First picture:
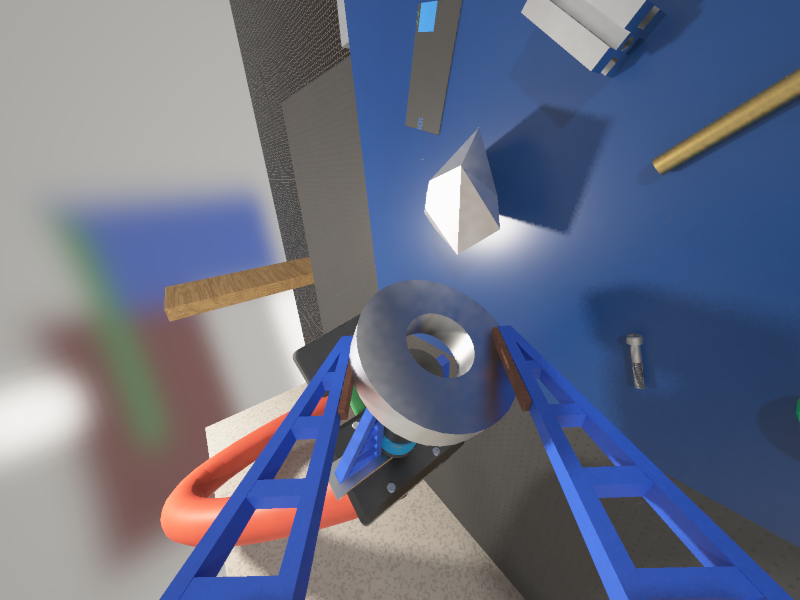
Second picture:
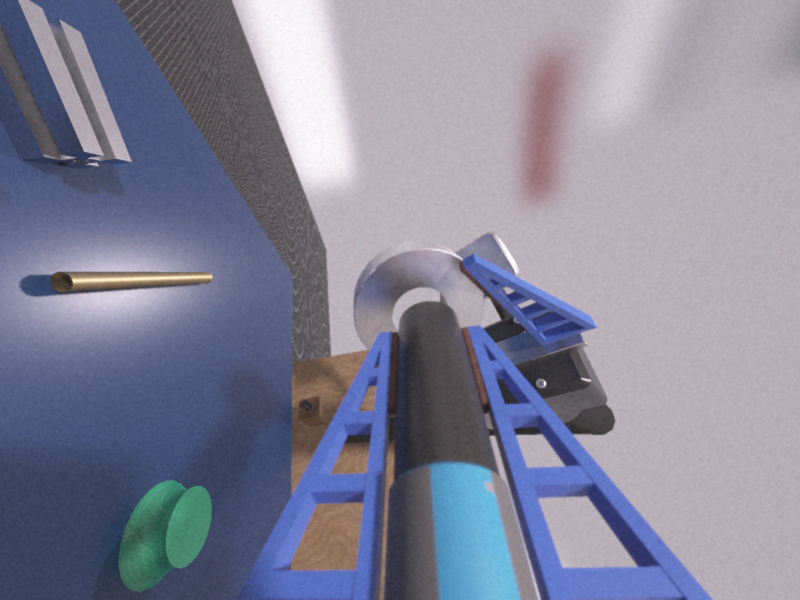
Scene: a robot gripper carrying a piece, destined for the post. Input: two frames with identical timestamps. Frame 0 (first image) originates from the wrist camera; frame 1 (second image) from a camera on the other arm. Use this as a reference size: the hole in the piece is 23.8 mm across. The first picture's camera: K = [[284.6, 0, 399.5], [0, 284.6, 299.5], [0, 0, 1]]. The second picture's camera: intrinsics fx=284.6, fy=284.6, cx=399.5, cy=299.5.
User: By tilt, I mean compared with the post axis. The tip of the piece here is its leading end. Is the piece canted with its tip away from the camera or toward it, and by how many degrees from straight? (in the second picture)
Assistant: Tip toward the camera, 6.1°
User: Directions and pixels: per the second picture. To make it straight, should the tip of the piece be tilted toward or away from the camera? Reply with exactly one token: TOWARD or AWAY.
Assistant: AWAY
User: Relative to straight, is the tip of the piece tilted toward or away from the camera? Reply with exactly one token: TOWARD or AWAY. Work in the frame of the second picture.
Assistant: TOWARD
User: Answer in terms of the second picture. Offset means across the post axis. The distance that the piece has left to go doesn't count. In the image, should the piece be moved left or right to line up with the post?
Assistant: Right
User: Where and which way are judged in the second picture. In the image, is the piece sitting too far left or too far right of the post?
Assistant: Left
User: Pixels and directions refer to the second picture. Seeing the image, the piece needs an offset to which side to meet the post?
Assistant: The right
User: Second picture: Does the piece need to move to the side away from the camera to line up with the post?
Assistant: No
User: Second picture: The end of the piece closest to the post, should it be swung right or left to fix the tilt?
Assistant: It should be swung left.
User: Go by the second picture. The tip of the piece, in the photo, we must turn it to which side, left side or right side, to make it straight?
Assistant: left
